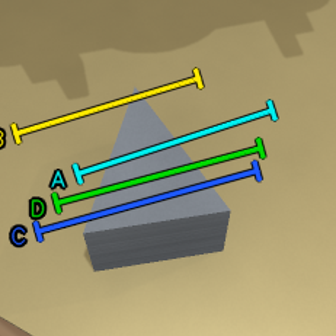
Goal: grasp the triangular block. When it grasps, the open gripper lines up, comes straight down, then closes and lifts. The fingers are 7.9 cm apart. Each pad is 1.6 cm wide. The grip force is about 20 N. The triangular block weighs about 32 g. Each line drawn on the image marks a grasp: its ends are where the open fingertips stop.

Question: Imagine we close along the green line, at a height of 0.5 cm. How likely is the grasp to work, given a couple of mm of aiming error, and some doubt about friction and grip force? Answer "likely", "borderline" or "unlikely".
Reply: likely
